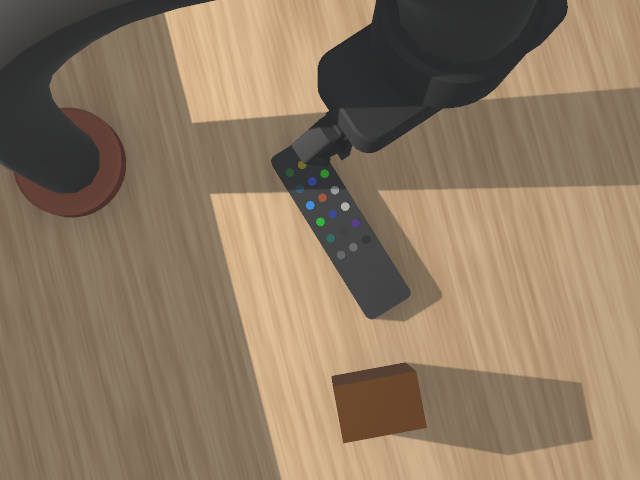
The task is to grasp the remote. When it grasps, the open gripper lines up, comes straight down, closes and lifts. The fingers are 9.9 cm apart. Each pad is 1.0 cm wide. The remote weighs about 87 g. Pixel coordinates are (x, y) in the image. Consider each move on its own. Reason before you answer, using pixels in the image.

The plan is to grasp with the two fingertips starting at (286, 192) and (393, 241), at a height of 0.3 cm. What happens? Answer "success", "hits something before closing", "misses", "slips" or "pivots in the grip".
Way in: a finger hits the remote at (288, 185).
Answer: hits something before closing

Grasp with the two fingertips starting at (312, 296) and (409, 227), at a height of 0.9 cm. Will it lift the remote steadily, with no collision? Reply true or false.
Way in: clear.
The fingers overlap it by 0.7 cm from their tips.
Width at the pads: 4.1 cm
Once gripped, the pads press on it head-on.
Weight: about 87 g
Center of mass: (340, 227), 3.3 cm horizontally from the middle of where it's gripped
The pads can hold that.
Answer: true

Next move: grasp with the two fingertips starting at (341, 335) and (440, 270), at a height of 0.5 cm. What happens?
Way in: clear.
The fingers overlap it by 1.2 cm from their tips.
Width at the pads: 4.1 cm
Once gripped, the pads press on it head-on.
Weight: about 87 g
Center of mass: (340, 227), 7.6 cm horizontally from the middle of where it's gripped
The pads can hold that.
Answer: It's held firmly, and lifts cleanly.

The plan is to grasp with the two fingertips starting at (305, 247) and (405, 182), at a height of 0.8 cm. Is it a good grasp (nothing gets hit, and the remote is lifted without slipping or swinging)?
Way in: clear.
The fingers overlap it by 0.9 cm from their tips.
Width at the pads: 4.1 cm
Once gripped, the pads press on it head-on.
Weight: about 87 g
Center of mass: (340, 227), 0.1 cm horizontally from the middle of where it's gripped
The pads can hold that.
Answer: Yes.

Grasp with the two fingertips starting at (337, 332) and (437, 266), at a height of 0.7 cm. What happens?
Way in: clear.
The fingers overlap it by 1.0 cm from their tips.
Width at the pads: 4.1 cm
Once gripped, the pads press on it head-on.
Weight: about 87 g
Center of mass: (340, 227), 7.1 cm horizontally from the middle of where it's gripped
The pads can hold that.
Answer: It's held firmly, and lifts cleanly.

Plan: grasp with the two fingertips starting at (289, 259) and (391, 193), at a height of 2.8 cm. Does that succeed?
Way in: clear.
Between the pads: nothing. They close 1.1 cm short of it.
Answer: No.

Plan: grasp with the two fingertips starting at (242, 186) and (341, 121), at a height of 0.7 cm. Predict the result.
Way in: clear.
The fingers overlap it by 1.0 cm from their tips.
Width at the pads: 4.1 cm
Once gripped, the pads press on it head-on.
Weight: about 87 g
Center of mass: (340, 227), 7.4 cm horizontally from the middle of where it's gripped
The pads can hold that.
Answer: It's held firmly, and lifts cleanly.

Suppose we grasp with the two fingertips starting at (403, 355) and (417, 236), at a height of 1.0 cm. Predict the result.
Way in: a finger hits the box at (416, 371).
Answer: A finger hits the box on the way in.
